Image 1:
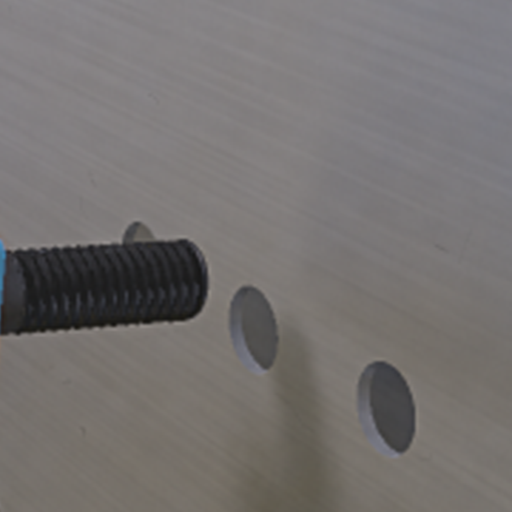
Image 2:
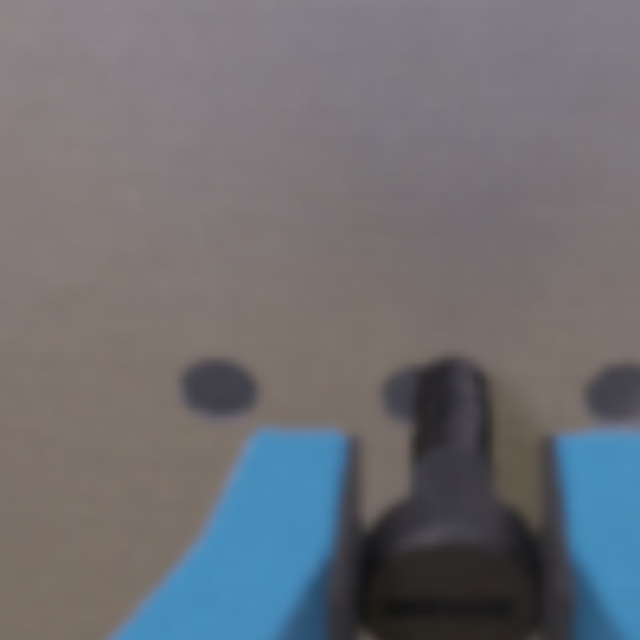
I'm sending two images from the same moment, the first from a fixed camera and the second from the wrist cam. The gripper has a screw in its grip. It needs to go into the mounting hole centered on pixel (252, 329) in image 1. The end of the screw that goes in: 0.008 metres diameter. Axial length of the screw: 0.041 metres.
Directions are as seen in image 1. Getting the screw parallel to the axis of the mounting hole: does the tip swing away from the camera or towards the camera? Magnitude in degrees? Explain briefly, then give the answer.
If it were straight, the screw would be seen about 60° from end-on
It's seen about 58° from end-on
Its rear end leans 60 - 58 = 2° towards the camera, so its tip points away from the camera
Final answer: 2° towards
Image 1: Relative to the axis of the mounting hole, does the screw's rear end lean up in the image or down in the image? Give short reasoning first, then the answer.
Tip at [188, 279]
10 mm back along its center line: [99, 286]
If it were straight, that would be at [98, 296]
The difference has a component of 9.8 px up in the image
At about 10.61 px/mm, that's 9.8 / 10.61 = 0.9 mm
Its rear end leans asin(0.9 / 10) = 5° that way, so its tip points down in the image
Final answer: up
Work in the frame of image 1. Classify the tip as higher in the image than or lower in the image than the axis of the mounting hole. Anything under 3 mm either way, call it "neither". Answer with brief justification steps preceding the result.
Tip at [188, 279], mounting hole at [252, 329]
Gap along the axis ≈ 10.3 mm
Pushed straight in, it lands at [277, 263]
Its miss has a component of 60.7 px up in the image
Scale that way ≈ 9.98 px/mm
Offset = 60.7 / 9.98 = 6.1 mm
Final answer: higher
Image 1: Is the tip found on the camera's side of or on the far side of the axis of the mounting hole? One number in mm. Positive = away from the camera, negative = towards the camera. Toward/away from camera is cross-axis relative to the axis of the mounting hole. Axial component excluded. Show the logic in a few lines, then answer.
Image 1: tip at [188, 279], mounting hole at [252, 329]
Image 2: tip at [452, 386], mounting hole at [421, 398]
Let g be the gap along the axis, d the offset away from image 1's camera, and s the offset downward in image 1
s ≈ -6.1 mm
In image 1 it looks 5.2 mm out along the axis: 0.85 g + 0.53 d + 0.01 s = 5.2
In image 2 it looks 3.2 mm across the axis (right is positive): -0.9 d + 0.44 s = 3.2
Solving: g = 10.3 mm, d = -6.5 mm
Final answer: -6.5
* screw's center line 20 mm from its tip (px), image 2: [451, 481]
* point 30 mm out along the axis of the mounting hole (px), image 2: [414, 563]
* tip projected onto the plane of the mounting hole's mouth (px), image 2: [452, 337]
